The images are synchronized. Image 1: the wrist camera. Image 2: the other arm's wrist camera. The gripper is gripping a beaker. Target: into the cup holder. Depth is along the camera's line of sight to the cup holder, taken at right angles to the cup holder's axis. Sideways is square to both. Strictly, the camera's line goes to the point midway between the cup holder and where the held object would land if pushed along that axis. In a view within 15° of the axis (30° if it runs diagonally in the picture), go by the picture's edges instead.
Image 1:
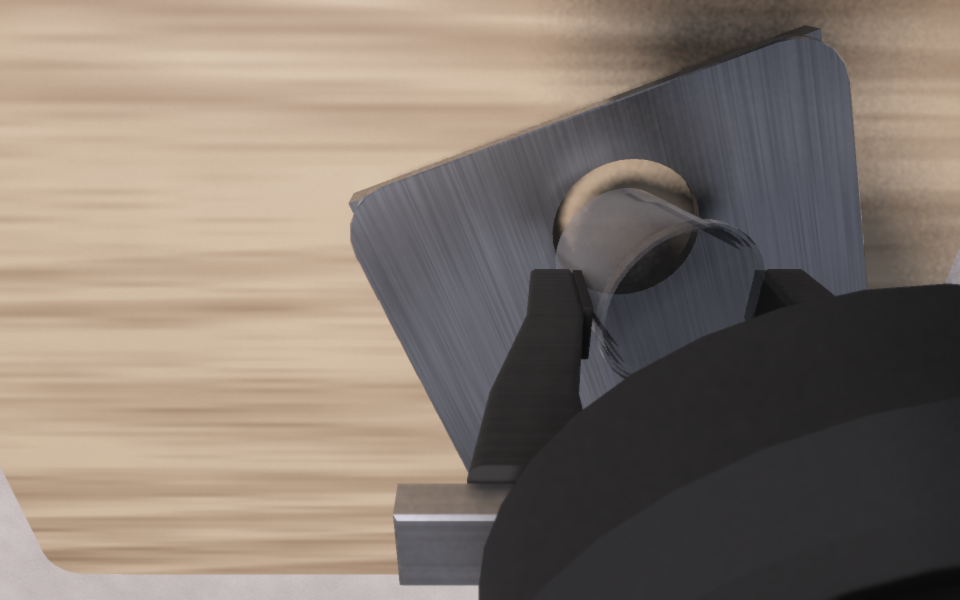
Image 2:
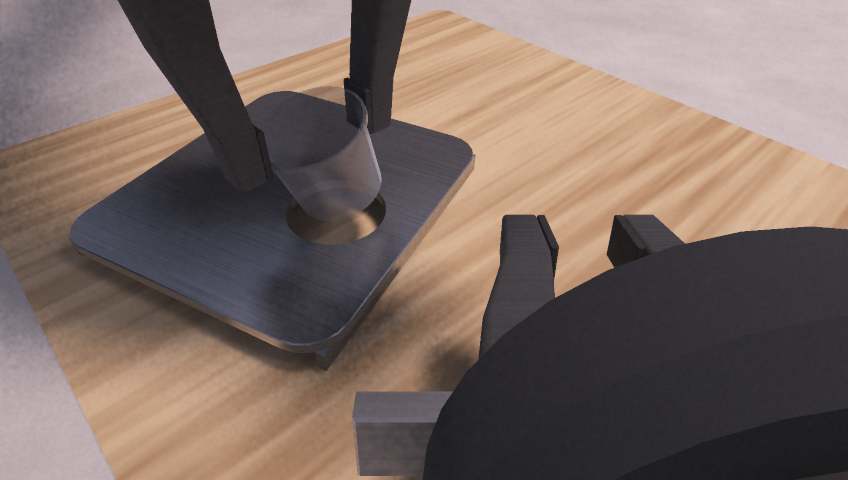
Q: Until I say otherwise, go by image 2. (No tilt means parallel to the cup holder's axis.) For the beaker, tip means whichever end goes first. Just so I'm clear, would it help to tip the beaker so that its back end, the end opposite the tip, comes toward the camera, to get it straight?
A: No

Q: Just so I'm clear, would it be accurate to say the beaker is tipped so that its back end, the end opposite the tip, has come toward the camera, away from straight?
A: Yes

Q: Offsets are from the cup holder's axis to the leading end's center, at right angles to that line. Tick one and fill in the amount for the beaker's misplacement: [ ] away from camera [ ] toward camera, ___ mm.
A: Away from camera, 3.6 mm

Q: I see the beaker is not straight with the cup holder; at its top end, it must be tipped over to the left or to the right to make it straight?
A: It must be tipped to the right.

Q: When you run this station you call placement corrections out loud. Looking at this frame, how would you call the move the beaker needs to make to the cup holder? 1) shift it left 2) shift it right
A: 1

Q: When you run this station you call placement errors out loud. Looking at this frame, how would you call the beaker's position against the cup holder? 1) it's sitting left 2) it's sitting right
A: 2

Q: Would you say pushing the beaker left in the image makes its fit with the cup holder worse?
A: No
